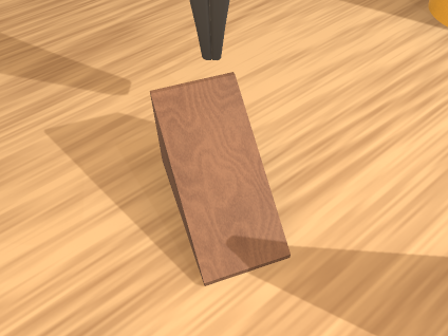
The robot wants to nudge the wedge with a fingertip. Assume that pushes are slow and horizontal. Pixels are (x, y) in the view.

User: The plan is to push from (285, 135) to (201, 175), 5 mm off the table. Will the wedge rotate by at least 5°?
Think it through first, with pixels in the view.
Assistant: In the view, it goes mostly left.
The center of mass is at (212, 167). Projected to the push's height, it's at (212, 182).
The push's line passes above the center of mass.
Pushing left, above the center of mass, turns it counterclockwise.
Answer: Yes
